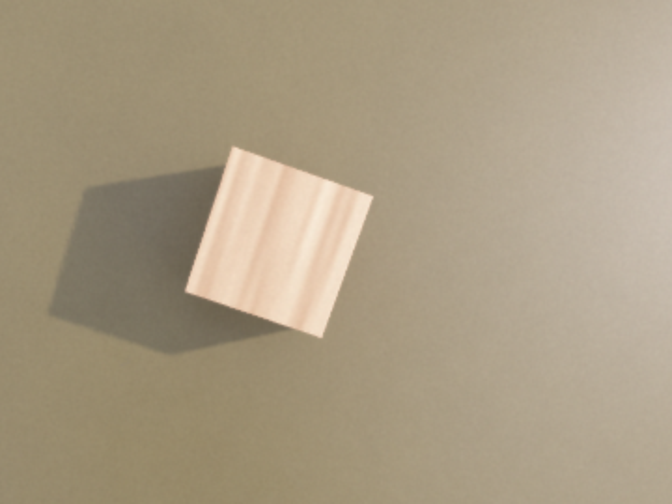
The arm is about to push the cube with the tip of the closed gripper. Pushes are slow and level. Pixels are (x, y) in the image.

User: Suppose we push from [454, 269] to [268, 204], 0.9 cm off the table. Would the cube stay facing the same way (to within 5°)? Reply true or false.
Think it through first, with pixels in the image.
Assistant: In the image, it goes mostly left.
The center of mass is at [271, 246].
The push's line passes above the center of mass.
Pushing left, above the center of mass, turns it counterclockwise.
Answer: false
